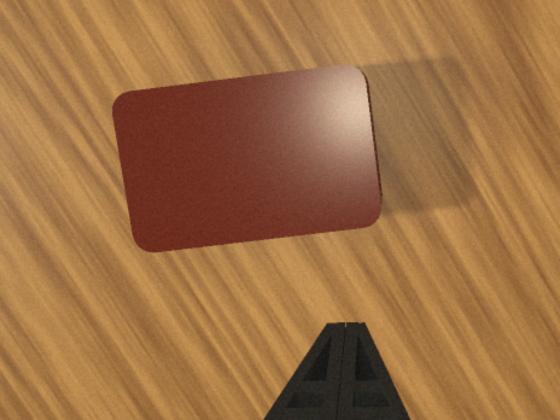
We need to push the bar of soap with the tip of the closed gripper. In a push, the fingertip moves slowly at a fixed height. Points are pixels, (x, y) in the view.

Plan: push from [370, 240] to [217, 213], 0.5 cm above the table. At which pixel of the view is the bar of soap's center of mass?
[255, 156]

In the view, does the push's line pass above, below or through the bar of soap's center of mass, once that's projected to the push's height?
Below it

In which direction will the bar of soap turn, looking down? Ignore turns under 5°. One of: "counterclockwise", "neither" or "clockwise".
clockwise
